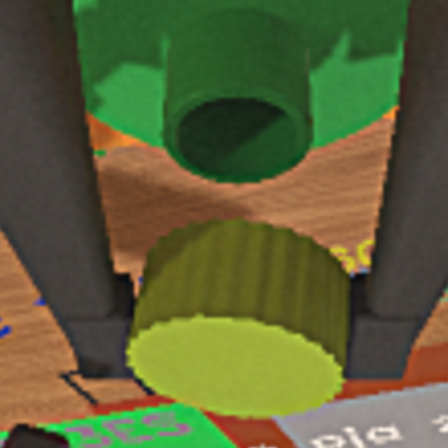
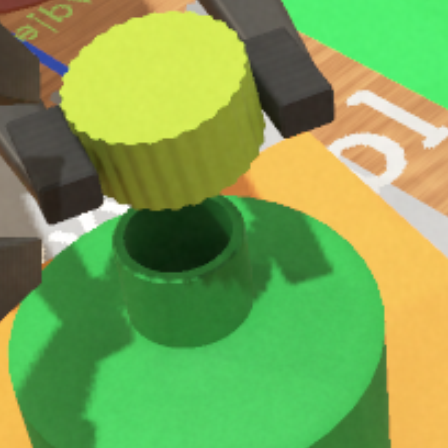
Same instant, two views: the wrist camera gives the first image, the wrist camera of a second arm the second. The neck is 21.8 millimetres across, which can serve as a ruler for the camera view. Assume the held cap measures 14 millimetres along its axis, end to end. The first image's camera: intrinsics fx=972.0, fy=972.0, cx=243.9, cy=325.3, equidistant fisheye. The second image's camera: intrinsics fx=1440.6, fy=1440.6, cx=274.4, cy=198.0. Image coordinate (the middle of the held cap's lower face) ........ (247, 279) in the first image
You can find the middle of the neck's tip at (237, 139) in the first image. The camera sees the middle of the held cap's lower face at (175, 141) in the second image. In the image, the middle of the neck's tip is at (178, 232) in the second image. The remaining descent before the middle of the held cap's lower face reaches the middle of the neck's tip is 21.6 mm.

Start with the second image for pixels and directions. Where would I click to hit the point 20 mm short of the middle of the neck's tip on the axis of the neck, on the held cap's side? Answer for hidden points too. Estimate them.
(161, 140)
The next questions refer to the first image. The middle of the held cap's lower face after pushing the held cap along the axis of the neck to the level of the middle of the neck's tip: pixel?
(247, 154)
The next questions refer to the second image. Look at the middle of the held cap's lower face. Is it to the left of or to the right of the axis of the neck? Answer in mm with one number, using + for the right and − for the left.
2
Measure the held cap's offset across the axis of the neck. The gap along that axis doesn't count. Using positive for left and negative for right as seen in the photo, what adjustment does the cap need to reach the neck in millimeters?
+2 mm
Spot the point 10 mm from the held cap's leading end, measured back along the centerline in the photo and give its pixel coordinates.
(159, 94)
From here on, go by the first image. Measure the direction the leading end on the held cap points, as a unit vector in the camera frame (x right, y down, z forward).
[0.12, -0.87, 0.49]
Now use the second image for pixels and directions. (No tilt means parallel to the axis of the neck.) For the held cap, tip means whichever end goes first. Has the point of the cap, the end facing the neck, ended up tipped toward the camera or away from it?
Away from it
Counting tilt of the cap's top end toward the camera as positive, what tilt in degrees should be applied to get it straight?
-2°
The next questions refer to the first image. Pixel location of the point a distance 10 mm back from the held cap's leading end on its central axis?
(238, 345)
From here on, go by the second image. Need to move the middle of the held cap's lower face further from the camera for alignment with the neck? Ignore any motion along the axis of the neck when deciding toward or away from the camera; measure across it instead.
yes
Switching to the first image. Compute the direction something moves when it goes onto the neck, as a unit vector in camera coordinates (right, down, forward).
[0.00, -0.87, 0.50]
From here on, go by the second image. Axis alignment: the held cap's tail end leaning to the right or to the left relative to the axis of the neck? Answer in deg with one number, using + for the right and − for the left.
-7
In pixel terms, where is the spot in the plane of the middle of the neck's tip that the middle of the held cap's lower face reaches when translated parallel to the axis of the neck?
(193, 241)
